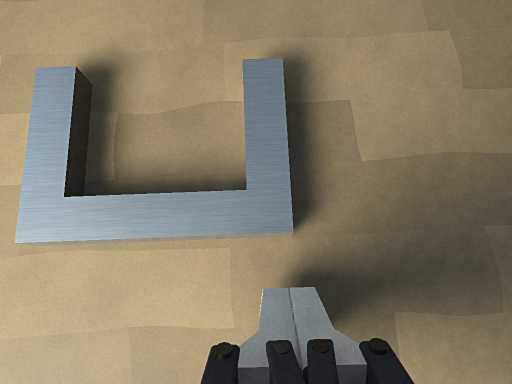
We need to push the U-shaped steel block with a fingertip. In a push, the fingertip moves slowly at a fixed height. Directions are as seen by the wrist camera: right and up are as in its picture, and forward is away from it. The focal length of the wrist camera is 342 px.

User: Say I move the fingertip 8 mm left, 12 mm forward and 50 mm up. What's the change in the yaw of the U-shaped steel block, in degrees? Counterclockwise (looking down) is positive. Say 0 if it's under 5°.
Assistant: 21

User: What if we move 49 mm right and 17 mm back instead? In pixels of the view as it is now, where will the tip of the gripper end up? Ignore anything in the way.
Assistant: [450, 333]

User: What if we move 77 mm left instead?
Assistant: [78, 313]

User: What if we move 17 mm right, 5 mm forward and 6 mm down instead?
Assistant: [333, 324]

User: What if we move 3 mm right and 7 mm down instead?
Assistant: [298, 333]
